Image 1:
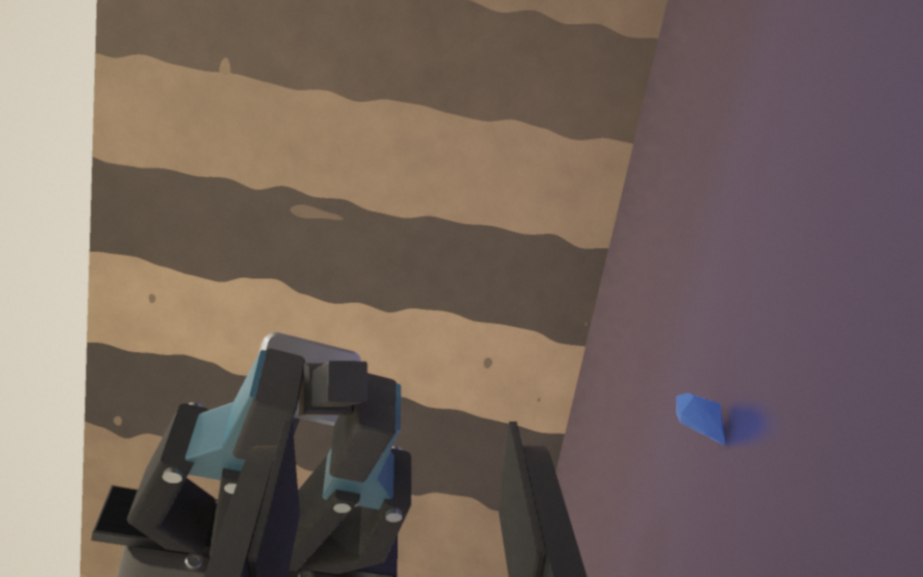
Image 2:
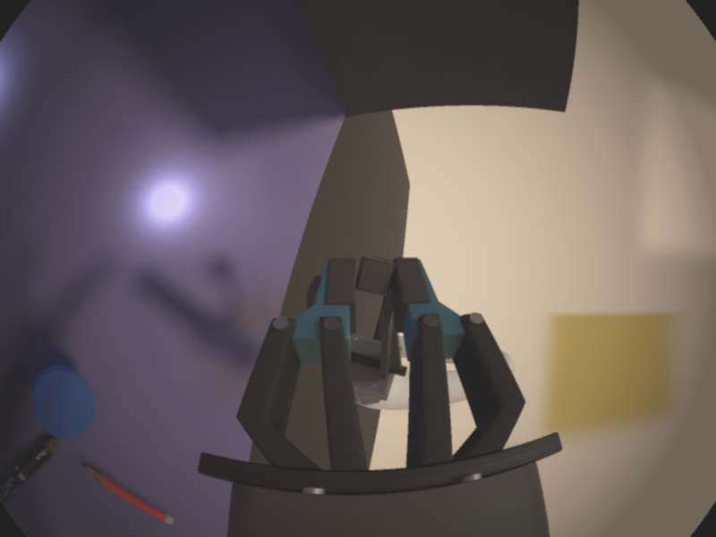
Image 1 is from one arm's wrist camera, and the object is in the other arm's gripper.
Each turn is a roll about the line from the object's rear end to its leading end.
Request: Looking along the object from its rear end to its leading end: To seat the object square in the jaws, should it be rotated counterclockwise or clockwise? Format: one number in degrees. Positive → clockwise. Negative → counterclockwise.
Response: -13

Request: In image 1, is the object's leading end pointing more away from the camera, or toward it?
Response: Toward
